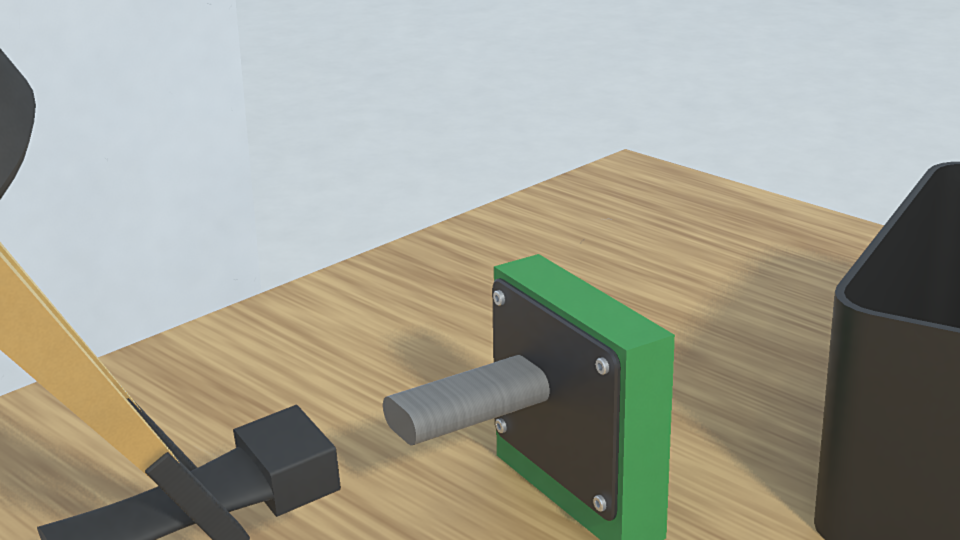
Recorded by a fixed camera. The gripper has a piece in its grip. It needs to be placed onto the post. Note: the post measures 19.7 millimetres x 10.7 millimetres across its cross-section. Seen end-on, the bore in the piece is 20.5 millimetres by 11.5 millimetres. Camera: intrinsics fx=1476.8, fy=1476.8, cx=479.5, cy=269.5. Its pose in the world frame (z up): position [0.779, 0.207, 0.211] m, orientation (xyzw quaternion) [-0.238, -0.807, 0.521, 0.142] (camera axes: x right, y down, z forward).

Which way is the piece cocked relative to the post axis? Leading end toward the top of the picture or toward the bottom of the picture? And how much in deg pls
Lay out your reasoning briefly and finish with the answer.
Leading end at (318, 446)
50 mm back along its center line: (150, 515)
If it were straight, that would be at (148, 501)
The difference has a component of 13.4 px toward the bottom of the picture
At about 3.8 px/mm, that's 13.4 / 3.8 = 3.5 mm
Its rear end leans asin(3.5 / 50) = 4° that way, so its leading end points toward the top of the picture
So: Up, 4 degrees

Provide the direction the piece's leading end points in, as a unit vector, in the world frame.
[-1.00, 0.00, 0.09]

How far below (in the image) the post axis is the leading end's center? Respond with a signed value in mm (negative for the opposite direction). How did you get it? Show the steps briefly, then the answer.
Leading end at (318, 446), post at (399, 420)
Gap along the axis ≈ 25.6 mm
Pushed straight on, it lands at (398, 420)
Its miss has a component of 0.5 px toward the top of the picture
Scale that way ≈ 3.49 px/mm
Offset = 0.5 / 3.49 = 0.1 mm
So: -0.1

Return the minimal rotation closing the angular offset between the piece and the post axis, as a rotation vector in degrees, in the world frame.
[0, -5, 0]

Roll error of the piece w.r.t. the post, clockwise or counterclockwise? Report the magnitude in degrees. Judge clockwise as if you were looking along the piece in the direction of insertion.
Clockwise, 5 degrees

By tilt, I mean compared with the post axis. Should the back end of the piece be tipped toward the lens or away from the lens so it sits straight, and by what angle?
Toward the lens, 3°

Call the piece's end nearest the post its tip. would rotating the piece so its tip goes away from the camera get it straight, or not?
yes
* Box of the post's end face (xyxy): [382, 396, 416, 445]
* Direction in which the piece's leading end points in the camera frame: [0.84, -0.31, 0.44]
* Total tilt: 5 degrees
